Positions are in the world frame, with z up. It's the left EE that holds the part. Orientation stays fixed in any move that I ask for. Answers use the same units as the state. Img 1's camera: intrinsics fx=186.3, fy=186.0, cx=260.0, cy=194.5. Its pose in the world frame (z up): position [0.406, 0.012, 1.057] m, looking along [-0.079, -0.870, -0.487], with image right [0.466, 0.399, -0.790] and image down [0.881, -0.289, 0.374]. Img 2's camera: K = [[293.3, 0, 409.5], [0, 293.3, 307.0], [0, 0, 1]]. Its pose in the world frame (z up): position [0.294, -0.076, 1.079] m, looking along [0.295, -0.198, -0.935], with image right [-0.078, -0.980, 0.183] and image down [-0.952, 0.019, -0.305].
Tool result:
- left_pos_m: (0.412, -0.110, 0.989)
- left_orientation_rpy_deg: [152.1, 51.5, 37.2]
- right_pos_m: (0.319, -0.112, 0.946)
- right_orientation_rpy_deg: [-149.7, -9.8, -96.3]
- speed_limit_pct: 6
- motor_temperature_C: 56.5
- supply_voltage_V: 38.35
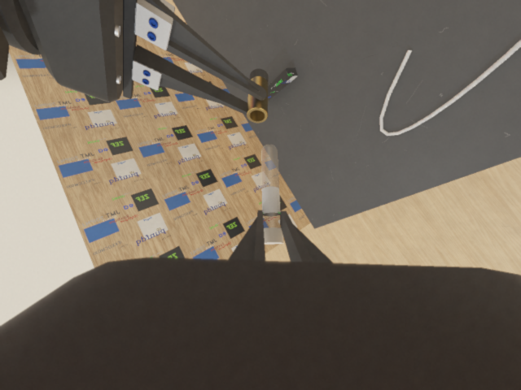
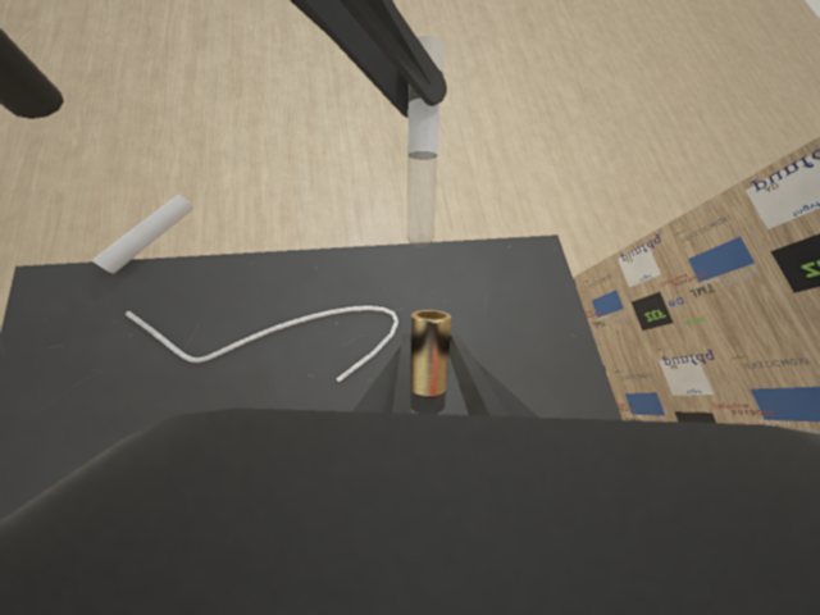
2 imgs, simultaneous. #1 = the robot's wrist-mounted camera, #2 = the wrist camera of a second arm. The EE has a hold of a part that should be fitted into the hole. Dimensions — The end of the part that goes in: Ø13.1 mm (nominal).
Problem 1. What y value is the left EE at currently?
-0.110
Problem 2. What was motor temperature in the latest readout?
56.5 C
